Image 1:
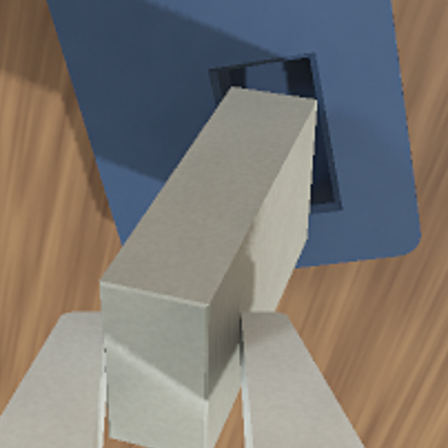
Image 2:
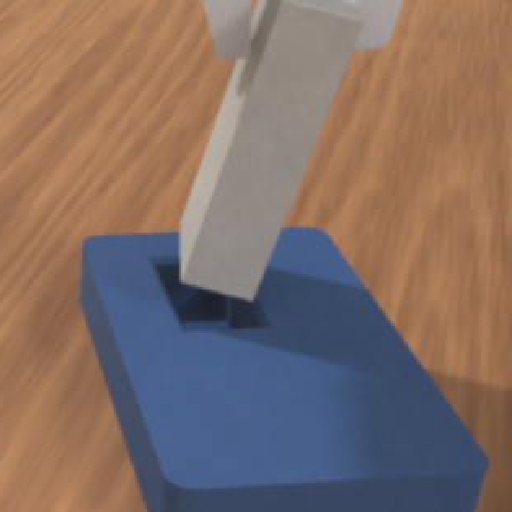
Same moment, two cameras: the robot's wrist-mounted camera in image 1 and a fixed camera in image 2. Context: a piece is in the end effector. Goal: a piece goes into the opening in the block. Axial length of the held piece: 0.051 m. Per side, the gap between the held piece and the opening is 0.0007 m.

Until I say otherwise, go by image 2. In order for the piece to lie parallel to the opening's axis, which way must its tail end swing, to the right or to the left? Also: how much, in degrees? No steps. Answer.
12° left

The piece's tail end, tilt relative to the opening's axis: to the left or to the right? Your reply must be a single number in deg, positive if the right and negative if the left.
12

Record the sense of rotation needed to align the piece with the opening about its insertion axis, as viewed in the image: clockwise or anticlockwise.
anticlockwise

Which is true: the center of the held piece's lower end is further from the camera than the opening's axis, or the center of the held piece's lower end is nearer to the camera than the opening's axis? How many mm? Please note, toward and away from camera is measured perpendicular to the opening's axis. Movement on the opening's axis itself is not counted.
0.8 mm further

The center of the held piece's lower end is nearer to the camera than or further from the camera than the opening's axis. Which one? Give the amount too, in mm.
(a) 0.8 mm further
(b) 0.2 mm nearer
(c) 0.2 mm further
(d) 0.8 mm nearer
a

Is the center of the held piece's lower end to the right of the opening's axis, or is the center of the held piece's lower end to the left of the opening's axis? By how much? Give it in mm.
0.6 mm right

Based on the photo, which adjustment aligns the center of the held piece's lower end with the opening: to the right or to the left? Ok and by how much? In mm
0.6 mm left

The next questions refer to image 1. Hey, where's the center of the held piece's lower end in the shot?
[271, 164]

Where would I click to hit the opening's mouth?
[277, 142]

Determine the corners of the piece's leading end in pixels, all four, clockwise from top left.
[232, 85], [318, 98], [307, 237], [229, 222]

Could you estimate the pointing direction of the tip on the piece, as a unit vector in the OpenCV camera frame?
[0.33, -0.54, 0.77]

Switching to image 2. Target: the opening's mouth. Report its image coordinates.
[207, 290]

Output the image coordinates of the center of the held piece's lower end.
[214, 261]

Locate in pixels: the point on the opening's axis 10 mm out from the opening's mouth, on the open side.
[213, 242]

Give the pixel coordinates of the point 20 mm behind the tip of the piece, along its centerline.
[251, 162]

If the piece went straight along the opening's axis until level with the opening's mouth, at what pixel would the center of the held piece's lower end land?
[210, 288]

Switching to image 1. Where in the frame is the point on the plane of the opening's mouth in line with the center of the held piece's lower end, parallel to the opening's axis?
[272, 146]

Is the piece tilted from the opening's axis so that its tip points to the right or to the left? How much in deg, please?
12° right

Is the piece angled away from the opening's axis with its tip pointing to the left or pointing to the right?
Right
